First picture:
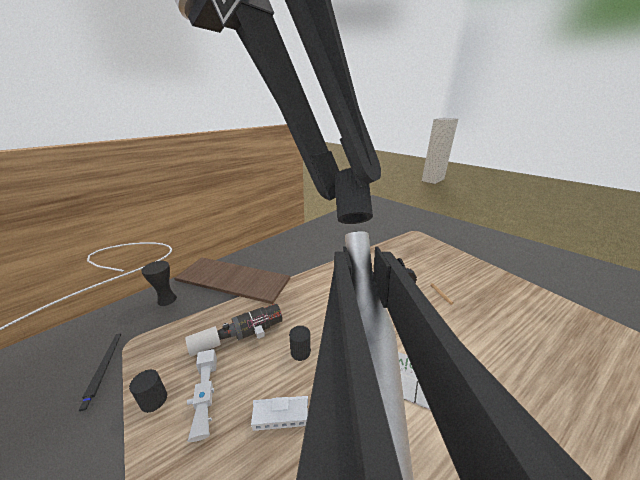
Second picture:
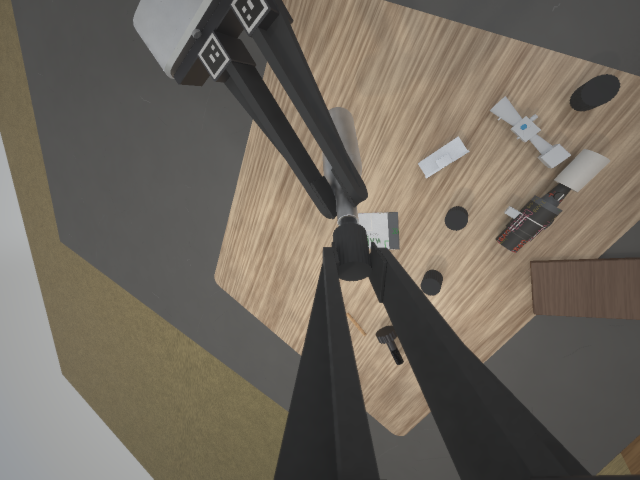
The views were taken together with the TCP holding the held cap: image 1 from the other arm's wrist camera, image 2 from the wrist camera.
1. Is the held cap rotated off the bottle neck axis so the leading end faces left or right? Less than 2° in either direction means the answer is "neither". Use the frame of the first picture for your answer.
neither
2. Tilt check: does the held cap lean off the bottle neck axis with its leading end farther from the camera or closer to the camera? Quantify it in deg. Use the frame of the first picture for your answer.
0°
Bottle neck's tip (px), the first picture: (356, 234)
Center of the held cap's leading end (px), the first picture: (355, 218)
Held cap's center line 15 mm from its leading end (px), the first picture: (352, 192)
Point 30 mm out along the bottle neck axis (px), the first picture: (351, 181)
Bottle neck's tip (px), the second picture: (348, 222)
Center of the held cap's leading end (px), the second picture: (349, 234)
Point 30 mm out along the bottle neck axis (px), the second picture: (352, 266)
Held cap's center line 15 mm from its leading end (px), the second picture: (351, 256)
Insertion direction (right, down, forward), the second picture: [-0.01, -0.78, 0.63]
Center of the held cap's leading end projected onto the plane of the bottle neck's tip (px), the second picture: (348, 222)
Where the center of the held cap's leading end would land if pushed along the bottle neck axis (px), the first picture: (356, 234)
